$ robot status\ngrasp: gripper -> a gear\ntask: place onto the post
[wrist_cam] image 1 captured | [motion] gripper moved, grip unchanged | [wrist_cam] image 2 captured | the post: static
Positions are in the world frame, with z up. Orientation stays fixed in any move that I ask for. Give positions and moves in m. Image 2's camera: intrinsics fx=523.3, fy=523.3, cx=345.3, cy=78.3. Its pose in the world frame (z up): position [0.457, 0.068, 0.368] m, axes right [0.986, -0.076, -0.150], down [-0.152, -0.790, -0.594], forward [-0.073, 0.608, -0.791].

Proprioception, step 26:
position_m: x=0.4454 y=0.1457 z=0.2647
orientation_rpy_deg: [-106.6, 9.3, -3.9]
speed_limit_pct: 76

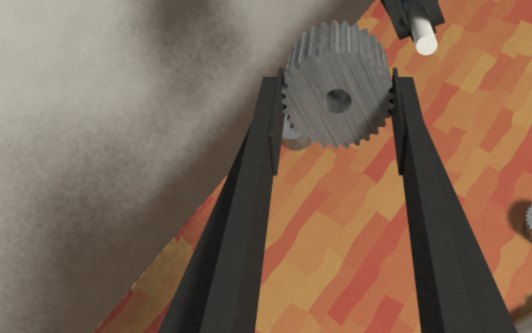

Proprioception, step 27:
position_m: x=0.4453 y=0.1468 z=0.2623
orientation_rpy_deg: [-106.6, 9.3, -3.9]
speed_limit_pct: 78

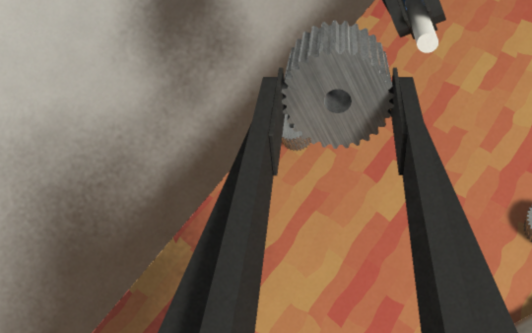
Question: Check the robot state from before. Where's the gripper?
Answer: x=0.4453 y=0.1468 z=0.2623

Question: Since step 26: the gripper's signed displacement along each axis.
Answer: x=-0.0001 y=0.0011 z=-0.0024
